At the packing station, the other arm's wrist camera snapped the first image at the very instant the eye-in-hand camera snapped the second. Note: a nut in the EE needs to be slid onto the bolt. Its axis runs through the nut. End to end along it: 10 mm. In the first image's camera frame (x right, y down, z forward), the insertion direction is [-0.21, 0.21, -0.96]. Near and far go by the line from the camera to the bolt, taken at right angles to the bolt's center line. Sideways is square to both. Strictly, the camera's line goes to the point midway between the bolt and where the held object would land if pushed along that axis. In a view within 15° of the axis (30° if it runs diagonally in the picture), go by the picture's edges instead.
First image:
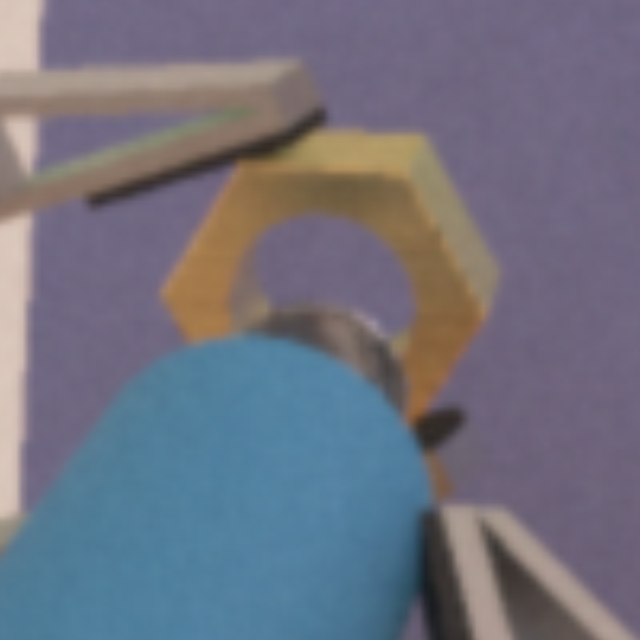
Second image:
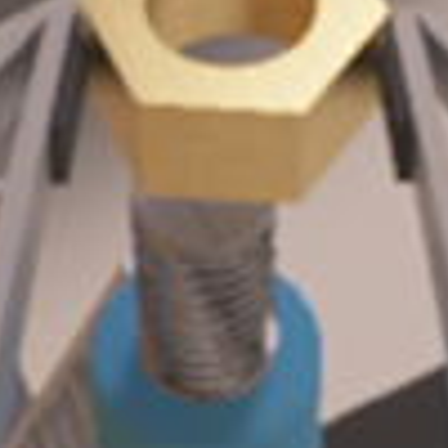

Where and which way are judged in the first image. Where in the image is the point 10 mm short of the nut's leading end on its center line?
(343, 265)
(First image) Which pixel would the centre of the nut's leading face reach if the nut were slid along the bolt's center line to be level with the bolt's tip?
(288, 362)
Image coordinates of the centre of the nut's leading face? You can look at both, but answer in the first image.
(321, 306)
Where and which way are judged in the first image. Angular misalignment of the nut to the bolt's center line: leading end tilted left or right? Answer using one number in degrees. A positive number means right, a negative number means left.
0
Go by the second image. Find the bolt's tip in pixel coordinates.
(203, 191)
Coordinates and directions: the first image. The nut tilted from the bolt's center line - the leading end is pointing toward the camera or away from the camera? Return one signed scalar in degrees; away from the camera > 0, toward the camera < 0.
0
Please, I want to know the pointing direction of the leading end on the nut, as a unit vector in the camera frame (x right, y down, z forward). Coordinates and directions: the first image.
[-0.20, 0.20, -0.96]
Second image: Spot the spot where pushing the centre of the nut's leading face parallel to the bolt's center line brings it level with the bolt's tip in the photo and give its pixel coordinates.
(232, 202)
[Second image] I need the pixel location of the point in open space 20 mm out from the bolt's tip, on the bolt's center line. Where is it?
(200, 14)
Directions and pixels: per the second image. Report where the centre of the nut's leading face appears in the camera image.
(232, 97)
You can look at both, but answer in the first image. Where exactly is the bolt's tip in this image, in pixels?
(318, 389)
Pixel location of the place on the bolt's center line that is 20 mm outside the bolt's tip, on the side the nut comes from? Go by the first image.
(366, 297)
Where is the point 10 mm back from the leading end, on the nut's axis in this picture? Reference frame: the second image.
(231, 3)
